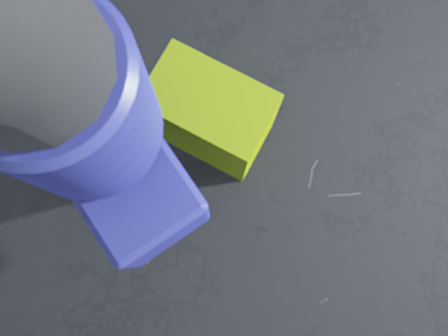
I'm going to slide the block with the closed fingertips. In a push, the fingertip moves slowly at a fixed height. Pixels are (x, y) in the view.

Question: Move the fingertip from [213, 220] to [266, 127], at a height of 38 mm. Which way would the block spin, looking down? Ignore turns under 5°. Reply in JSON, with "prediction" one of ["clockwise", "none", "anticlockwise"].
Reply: {"prediction": "anticlockwise"}
